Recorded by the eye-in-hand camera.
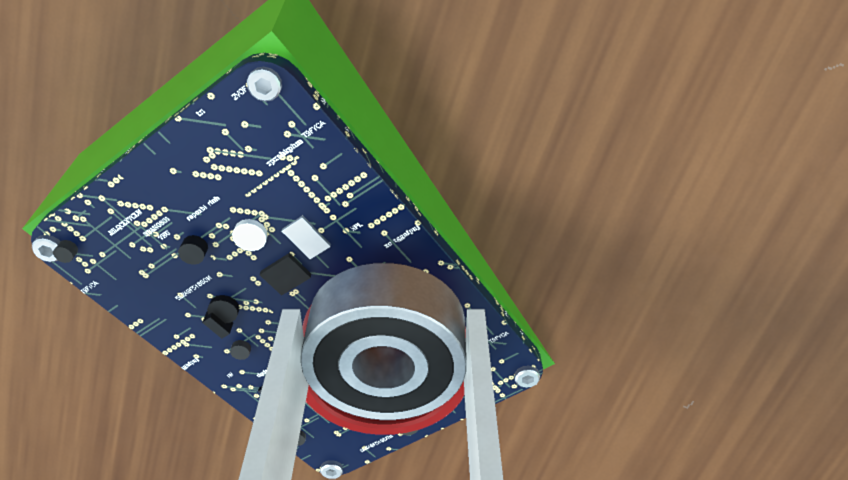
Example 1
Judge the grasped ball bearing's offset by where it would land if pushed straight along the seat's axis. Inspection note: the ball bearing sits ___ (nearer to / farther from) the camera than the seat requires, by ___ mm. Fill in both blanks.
Nearer to, 20.2 mm
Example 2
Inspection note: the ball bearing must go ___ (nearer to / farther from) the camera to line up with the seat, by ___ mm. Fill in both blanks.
Farther from, 20.2 mm
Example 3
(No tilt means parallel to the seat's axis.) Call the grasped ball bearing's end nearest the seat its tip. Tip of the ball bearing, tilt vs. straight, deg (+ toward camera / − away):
2°
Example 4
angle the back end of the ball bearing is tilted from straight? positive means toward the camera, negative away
-2°
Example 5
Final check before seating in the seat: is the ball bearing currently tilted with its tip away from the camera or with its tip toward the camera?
It is tilted with its tip 2° toward the camera.
